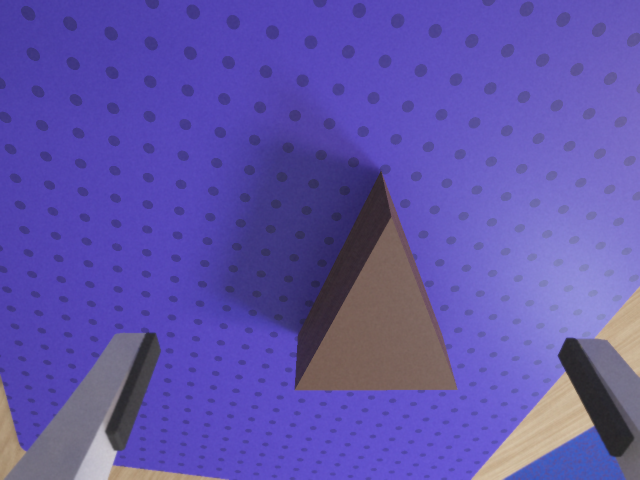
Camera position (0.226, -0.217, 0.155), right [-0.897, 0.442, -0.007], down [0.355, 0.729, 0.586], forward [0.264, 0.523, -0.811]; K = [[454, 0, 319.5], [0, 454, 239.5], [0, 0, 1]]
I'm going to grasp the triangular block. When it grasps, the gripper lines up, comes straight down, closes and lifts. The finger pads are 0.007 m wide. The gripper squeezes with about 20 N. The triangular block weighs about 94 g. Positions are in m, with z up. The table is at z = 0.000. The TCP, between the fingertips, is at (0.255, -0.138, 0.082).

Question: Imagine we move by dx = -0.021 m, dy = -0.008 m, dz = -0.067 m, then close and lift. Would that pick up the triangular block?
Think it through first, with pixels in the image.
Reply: Open fingertips: (251, 155) and (536, 159)
Their height above the table: 0.015 m
Way in: clear.
Between the pads: nothing. They close 0.009 m to the side of it.
Answer: No.

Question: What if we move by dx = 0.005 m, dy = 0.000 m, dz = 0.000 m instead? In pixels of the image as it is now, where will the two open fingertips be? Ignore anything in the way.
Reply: (143, 346) and (540, 351)

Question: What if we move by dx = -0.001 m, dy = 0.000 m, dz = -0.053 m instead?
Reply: (208, 217) and (496, 221)
